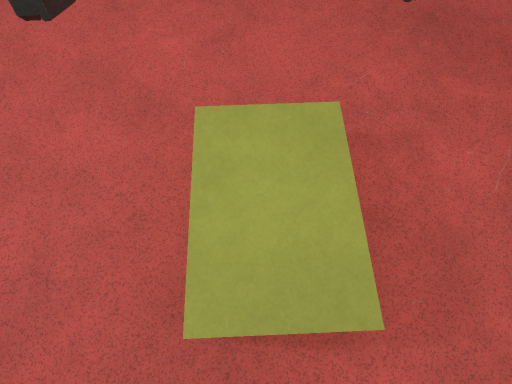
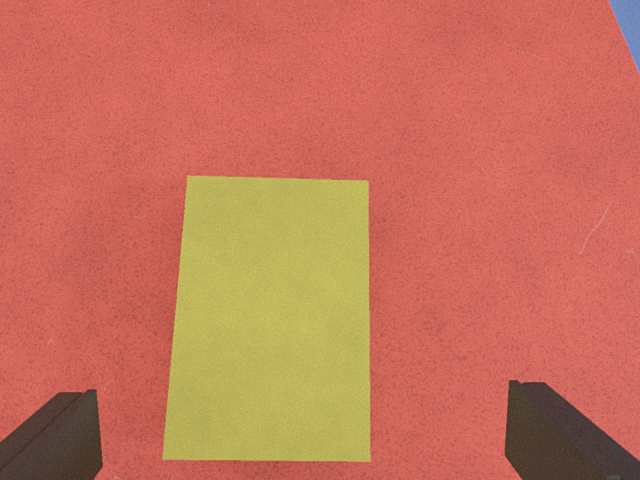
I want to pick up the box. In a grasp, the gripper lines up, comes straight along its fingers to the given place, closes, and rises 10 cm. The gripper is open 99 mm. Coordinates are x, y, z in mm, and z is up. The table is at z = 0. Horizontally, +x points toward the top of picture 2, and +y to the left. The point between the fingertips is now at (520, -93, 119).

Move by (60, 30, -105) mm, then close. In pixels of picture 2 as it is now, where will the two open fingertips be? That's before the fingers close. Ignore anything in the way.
(153, 257) and (344, 255)

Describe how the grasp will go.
A finger hits the box on the way in.
